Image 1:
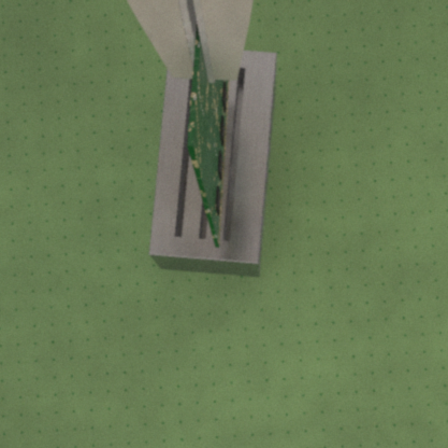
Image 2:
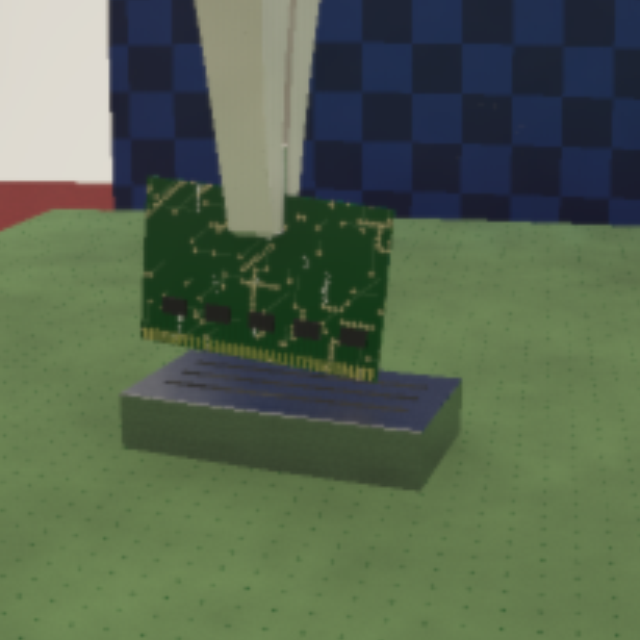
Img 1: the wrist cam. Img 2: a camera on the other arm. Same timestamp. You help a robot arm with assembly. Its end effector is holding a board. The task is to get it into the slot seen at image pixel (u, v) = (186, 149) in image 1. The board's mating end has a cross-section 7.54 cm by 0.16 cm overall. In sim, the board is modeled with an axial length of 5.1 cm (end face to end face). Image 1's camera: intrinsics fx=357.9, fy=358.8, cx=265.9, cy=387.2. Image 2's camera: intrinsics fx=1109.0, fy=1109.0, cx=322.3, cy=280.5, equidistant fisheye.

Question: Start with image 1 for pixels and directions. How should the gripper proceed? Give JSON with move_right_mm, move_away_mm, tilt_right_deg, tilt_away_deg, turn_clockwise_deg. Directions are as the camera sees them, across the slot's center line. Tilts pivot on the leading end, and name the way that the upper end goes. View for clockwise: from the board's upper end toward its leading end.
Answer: {"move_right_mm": -13.7, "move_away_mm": 15.2, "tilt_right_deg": -2, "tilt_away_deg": -5, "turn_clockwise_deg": 3}
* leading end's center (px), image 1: [222, 160]
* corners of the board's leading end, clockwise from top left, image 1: [225, 81], [229, 81], [219, 244], [215, 244]
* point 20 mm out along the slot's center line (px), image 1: [174, 112]
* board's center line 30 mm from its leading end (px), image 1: [211, 90]
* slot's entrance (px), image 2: [307, 374]
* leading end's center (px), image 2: [255, 359]
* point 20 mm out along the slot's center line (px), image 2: [306, 313]
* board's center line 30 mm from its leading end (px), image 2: [261, 262]
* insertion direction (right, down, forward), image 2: [0.01, 0.97, 0.24]
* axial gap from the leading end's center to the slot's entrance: 9.4 mm
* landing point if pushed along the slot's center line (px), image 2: [255, 389]
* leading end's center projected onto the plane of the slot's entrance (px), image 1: [225, 174]

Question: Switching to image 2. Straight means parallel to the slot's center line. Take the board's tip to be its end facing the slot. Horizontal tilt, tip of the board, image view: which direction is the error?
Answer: Left
